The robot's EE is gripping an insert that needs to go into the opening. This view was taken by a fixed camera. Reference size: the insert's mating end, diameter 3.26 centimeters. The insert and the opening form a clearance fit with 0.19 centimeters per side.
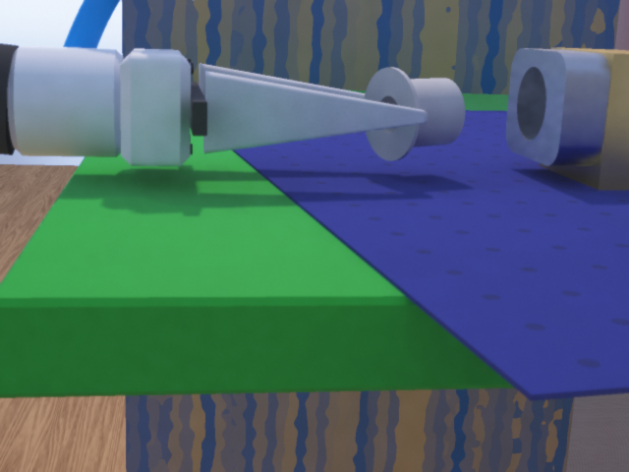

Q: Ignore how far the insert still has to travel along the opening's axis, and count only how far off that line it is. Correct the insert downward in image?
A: No

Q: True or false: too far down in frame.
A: True

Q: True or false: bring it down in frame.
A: False

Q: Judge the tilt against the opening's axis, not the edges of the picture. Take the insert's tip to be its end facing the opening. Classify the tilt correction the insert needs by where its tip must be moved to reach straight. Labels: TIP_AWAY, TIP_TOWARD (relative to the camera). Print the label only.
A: TIP_TOWARD

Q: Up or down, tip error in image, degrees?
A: Up 3°

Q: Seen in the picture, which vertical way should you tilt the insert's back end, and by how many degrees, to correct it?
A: Up, 3°
